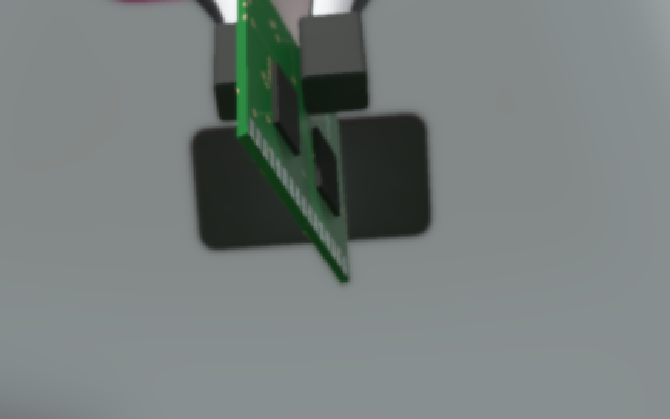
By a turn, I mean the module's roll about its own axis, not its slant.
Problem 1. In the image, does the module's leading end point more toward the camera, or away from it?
Toward
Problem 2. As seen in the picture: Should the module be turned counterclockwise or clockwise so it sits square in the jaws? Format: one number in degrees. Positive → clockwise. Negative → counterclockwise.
21.6
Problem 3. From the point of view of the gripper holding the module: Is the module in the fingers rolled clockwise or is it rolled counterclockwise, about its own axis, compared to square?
Clockwise
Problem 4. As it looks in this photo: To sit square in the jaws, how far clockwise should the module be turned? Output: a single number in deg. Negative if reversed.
21.6
